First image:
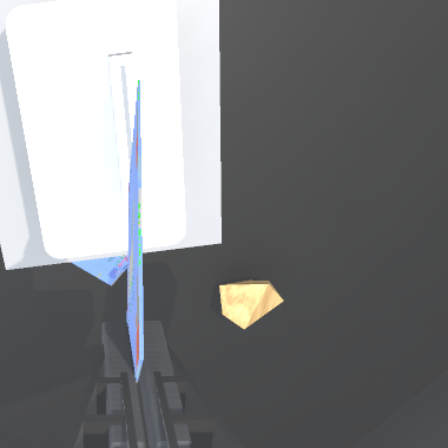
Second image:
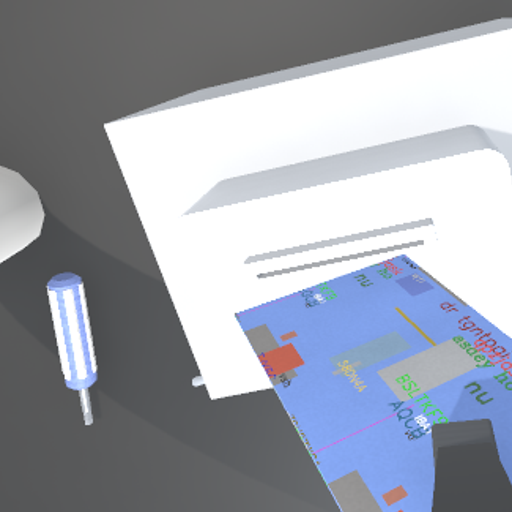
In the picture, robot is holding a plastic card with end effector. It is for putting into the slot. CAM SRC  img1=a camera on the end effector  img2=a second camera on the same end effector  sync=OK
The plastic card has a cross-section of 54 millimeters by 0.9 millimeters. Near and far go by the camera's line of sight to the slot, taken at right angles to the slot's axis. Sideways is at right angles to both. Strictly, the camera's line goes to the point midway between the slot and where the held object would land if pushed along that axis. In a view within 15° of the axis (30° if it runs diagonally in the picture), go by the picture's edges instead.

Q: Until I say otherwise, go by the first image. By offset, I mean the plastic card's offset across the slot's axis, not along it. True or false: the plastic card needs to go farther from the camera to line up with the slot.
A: True
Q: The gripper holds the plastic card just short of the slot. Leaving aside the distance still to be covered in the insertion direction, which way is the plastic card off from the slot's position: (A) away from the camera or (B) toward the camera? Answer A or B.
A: B
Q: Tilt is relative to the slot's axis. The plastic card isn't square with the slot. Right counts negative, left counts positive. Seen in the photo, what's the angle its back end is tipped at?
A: 18°
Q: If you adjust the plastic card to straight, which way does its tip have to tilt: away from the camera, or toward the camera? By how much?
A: Away from the camera, 24 degrees
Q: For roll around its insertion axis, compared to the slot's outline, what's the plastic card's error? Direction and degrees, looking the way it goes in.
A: Clockwise 6°
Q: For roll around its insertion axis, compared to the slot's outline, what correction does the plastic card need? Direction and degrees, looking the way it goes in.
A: Counterclockwise 6°
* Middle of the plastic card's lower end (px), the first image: [133, 138]
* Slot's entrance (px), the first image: [128, 134]
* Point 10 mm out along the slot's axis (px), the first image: [132, 141]
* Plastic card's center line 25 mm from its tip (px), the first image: [133, 192]
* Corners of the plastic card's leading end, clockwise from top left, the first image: [137, 83], [140, 83], [131, 181], [128, 181]
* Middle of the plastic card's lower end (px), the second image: [324, 282]
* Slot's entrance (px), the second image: [339, 259]
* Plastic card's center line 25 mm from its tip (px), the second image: [361, 324]
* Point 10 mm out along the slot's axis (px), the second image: [336, 272]
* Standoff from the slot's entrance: 15.7 mm
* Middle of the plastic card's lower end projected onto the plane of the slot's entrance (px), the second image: [330, 261]
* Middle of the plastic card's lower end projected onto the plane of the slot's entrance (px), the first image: [128, 127]
